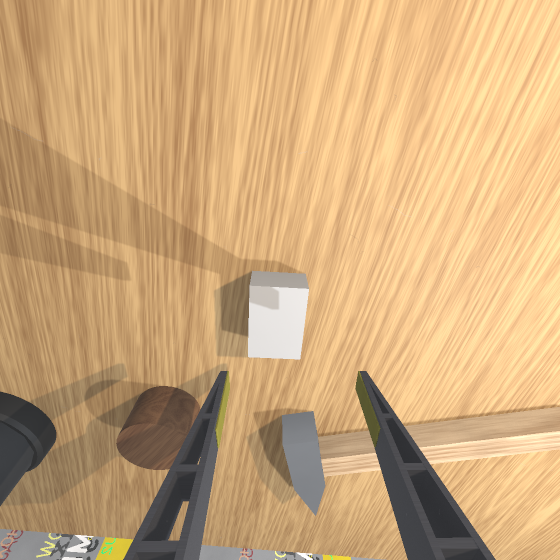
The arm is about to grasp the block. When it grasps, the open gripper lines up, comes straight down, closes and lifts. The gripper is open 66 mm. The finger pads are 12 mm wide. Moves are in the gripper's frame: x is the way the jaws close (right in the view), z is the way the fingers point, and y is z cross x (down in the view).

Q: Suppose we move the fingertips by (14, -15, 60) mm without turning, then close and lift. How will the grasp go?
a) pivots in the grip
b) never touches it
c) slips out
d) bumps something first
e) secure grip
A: d

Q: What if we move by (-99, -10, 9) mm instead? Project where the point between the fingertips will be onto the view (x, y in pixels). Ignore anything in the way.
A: (105, 353)

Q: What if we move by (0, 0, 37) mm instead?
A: (289, 335)
